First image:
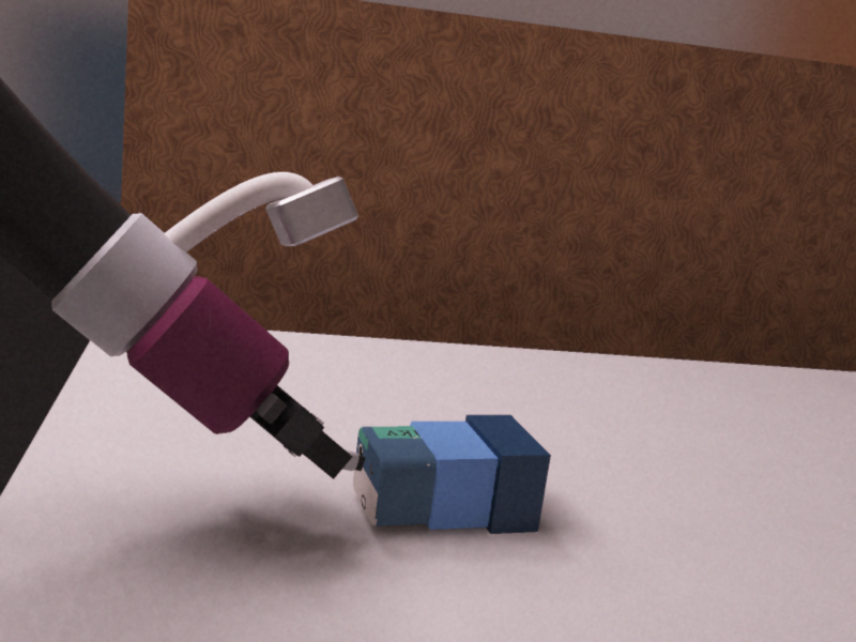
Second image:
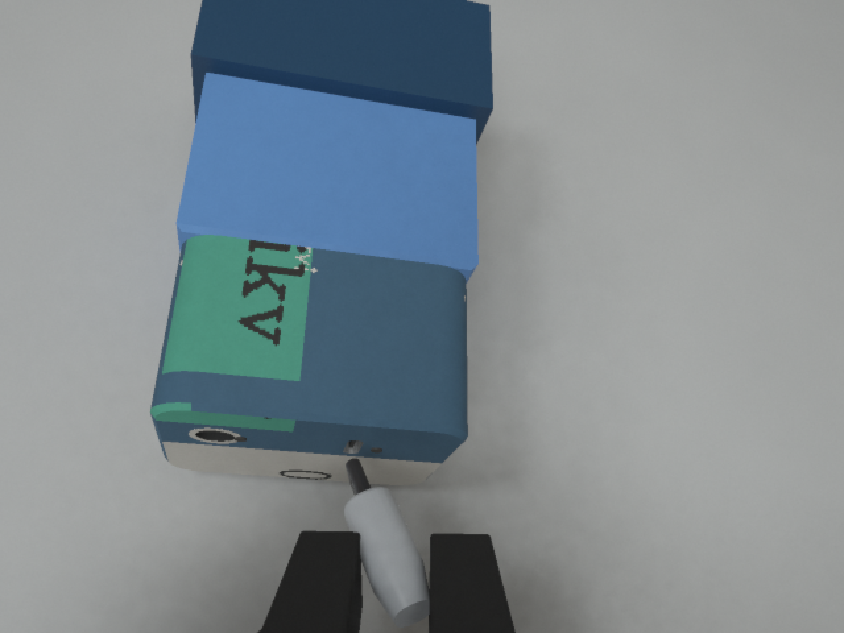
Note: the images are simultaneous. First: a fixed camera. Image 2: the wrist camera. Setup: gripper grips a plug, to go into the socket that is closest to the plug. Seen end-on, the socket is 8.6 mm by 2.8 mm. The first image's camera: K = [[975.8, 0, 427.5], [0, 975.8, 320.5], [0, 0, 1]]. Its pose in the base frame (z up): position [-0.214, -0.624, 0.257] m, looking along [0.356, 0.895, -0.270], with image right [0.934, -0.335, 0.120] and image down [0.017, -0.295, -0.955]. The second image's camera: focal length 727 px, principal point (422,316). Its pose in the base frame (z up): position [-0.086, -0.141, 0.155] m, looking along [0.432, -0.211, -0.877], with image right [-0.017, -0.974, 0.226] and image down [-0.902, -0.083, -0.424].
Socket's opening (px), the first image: (370,469)
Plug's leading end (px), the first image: (362,463)
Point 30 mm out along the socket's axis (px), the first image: (317,470)
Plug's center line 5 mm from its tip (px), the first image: (355,462)
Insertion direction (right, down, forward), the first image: [0.95, 0.03, 0.32]
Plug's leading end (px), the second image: (354,471)
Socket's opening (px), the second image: (353,447)
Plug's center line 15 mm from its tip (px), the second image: (386,548)
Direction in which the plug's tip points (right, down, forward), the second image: [-0.39, -0.66, 0.64]
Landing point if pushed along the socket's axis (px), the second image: (356,441)
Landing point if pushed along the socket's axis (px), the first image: (371,463)

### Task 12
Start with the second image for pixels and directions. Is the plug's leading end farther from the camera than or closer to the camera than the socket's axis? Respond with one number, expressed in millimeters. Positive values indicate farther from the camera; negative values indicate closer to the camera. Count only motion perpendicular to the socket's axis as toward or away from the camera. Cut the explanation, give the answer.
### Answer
-3.4

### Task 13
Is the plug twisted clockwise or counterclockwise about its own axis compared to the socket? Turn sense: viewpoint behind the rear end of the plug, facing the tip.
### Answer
Counterclockwise

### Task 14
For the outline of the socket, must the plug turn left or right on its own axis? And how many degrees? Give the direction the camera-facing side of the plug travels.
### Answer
13° right

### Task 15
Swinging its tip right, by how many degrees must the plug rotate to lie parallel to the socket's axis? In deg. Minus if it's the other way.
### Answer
22

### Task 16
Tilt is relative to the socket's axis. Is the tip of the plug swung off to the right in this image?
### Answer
No.

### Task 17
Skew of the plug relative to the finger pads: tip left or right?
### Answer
Left

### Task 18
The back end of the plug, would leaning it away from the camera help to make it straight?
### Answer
Yes

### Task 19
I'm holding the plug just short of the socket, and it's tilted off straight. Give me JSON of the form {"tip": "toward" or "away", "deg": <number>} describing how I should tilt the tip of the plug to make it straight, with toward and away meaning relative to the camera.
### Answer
{"tip": "toward", "deg": 20}

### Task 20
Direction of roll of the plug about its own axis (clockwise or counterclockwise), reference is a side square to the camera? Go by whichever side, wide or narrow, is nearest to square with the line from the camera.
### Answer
Clockwise
